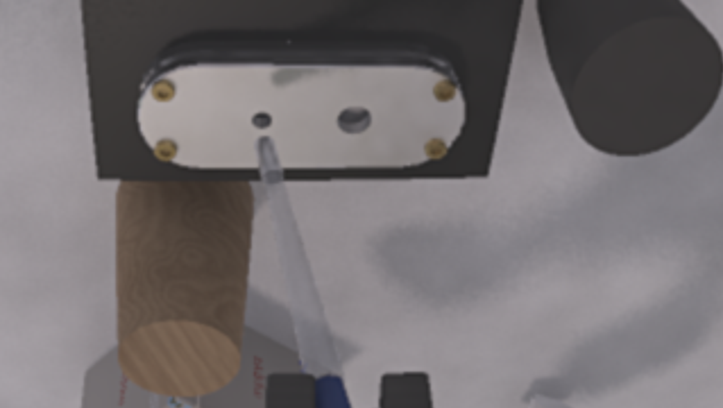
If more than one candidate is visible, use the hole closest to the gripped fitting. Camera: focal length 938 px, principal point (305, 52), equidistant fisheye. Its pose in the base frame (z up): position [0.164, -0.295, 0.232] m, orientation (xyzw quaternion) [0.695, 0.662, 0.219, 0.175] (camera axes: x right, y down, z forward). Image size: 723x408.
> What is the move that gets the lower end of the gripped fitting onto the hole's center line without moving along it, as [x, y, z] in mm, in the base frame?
[5.7, -0.2, 0.0]
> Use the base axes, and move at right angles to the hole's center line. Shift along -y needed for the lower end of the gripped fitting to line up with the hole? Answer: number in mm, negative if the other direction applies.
0.2
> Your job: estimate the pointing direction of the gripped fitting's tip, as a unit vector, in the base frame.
[-0.15, -0.14, -0.98]
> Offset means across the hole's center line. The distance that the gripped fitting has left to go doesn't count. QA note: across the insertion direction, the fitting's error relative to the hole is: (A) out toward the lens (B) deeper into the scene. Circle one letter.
A
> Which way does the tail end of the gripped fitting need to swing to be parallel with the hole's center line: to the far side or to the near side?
near side
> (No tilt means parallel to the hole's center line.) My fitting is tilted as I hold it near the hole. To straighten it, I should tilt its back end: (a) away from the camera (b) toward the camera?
b
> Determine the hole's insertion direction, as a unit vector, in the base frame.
[0.00, 0.00, -1.00]
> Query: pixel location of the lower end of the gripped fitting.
(264, 143)
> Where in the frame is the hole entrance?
(262, 120)
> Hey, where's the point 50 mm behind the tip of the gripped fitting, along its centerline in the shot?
(323, 373)
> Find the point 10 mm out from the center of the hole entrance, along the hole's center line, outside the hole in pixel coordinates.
(263, 151)
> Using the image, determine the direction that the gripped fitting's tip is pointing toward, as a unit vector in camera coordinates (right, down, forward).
[-0.21, -0.64, 0.74]
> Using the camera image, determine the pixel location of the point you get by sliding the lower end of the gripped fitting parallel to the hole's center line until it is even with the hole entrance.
(261, 97)
